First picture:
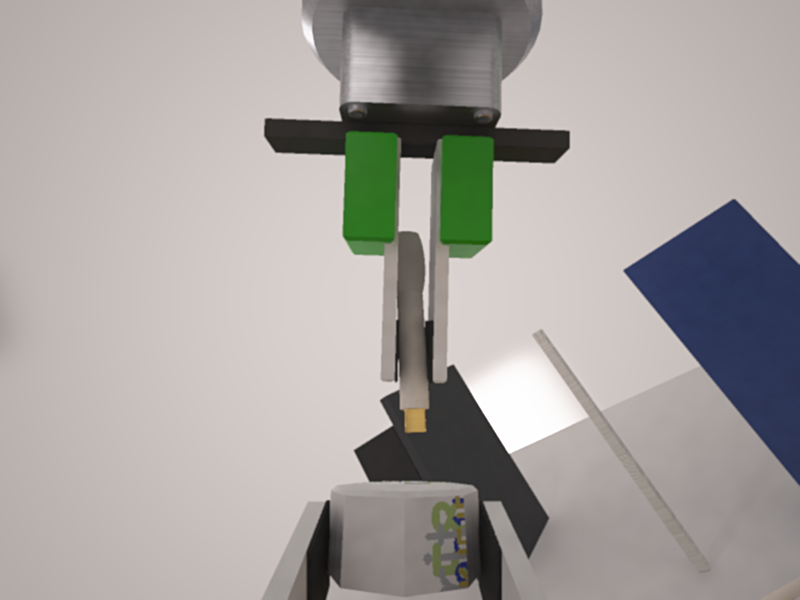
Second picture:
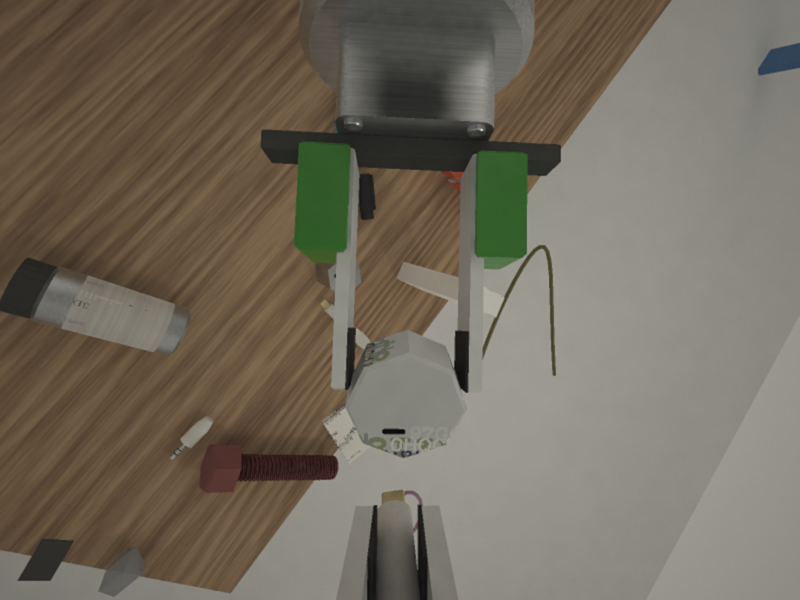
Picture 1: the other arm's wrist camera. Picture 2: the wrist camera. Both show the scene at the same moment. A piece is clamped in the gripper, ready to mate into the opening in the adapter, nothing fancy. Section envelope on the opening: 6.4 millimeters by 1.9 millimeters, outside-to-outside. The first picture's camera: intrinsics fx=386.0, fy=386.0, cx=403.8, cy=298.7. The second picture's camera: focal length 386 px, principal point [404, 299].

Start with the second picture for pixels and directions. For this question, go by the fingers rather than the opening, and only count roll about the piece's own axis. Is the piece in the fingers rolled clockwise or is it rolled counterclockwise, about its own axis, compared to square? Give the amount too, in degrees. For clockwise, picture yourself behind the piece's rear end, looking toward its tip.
7° counterclockwise
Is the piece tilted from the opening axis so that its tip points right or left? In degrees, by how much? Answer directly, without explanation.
2° left
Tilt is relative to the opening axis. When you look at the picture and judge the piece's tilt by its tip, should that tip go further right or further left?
The tip should go further right.
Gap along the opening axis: 12.1 mm
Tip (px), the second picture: [392, 492]
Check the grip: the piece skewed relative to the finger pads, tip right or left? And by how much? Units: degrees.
3° left
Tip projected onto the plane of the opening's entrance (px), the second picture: [392, 458]
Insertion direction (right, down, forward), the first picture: [0.00, 0.93, -0.37]
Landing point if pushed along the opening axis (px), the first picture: [416, 481]
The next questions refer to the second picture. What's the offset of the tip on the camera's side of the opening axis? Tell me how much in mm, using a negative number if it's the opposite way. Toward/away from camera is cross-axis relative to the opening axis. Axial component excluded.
-8.7
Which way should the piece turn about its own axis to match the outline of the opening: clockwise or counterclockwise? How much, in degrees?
9° clockwise
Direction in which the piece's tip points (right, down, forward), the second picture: [-0.06, -0.29, 0.96]
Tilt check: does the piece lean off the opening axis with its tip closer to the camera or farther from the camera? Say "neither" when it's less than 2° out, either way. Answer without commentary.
neither
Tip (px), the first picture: [415, 432]
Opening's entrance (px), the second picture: [393, 431]
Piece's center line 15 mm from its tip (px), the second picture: [395, 547]
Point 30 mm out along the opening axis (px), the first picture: [416, 360]
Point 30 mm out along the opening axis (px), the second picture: [394, 528]
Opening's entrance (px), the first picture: [417, 483]
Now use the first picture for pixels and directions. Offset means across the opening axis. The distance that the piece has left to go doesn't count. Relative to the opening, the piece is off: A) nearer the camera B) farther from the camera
B
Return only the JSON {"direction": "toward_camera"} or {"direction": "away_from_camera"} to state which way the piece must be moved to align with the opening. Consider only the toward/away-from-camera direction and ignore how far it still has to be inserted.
{"direction": "toward_camera"}
